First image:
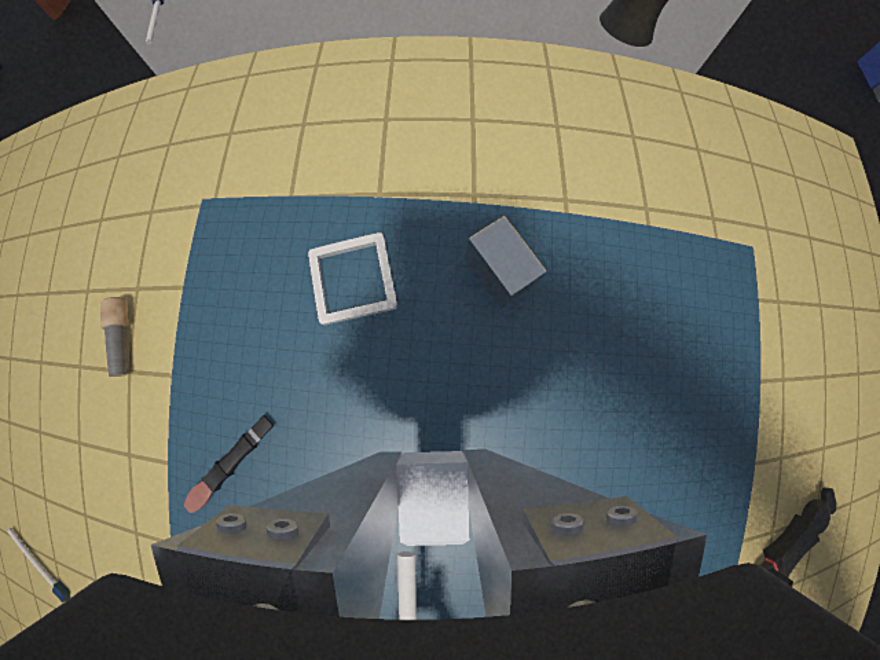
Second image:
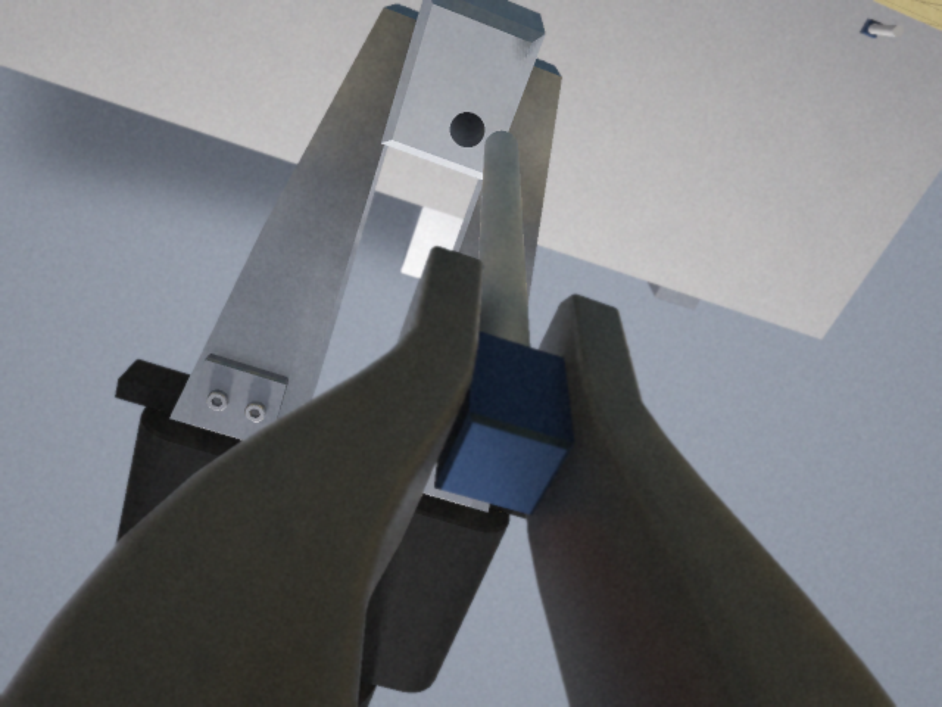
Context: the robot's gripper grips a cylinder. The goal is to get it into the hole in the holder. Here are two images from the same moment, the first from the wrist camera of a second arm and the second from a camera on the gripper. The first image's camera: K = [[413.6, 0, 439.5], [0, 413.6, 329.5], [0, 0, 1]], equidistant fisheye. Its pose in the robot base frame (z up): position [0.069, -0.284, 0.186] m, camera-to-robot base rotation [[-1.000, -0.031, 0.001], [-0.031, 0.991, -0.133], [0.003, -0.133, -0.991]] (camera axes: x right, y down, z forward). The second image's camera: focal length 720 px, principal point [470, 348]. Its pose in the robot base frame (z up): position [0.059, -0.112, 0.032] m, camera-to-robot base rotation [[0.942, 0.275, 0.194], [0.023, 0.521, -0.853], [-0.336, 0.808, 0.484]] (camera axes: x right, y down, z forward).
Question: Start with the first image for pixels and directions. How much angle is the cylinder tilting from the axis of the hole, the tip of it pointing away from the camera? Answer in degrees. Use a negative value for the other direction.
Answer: 2
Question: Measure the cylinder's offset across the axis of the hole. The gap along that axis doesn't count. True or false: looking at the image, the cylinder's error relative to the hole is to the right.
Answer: False
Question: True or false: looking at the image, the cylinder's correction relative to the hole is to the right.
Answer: True
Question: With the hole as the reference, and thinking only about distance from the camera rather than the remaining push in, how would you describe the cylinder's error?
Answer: Further from the camera than the target
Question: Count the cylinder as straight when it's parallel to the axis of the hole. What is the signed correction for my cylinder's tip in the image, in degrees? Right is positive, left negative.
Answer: -2°
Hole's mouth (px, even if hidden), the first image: [424, 538]
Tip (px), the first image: [406, 554]
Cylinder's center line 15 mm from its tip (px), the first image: [407, 595]
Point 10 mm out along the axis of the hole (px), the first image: [425, 567]
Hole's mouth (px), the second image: [467, 130]
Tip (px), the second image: [501, 147]
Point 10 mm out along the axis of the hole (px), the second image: [464, 147]
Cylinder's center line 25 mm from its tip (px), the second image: [501, 210]
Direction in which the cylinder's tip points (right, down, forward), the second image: [0.03, -0.57, 0.82]
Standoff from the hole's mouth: 5.6 mm
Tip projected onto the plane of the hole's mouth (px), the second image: [501, 137]
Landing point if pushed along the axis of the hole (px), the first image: [405, 538]
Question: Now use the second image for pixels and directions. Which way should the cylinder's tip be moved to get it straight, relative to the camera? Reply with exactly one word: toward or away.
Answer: away
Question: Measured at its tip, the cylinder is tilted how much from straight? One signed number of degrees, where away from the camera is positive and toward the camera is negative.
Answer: -3°
